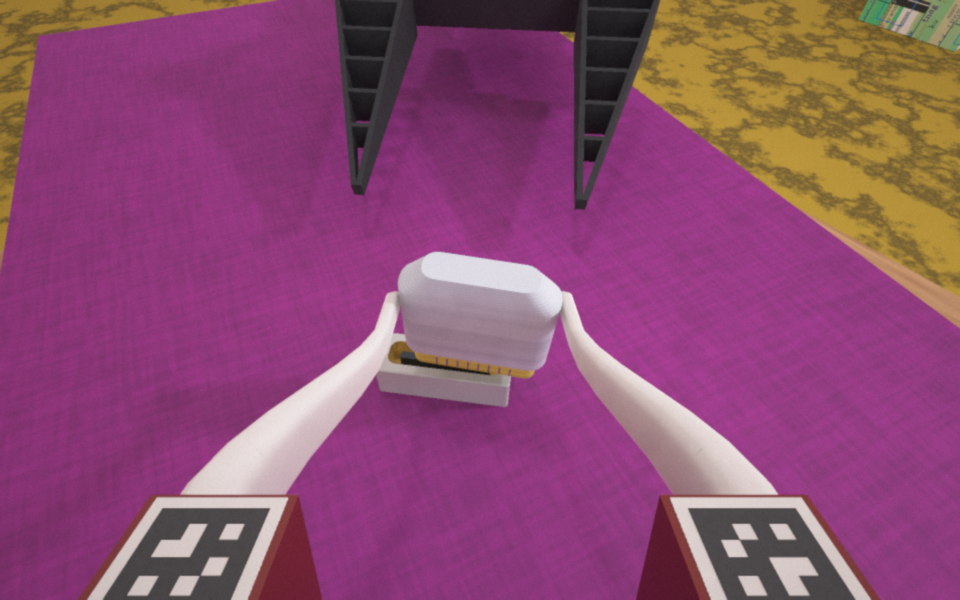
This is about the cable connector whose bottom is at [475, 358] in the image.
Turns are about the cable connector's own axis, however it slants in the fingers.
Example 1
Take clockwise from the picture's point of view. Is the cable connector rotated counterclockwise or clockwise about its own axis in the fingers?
Clockwise
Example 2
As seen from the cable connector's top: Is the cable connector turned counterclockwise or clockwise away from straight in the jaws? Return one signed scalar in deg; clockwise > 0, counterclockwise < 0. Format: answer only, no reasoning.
9.3
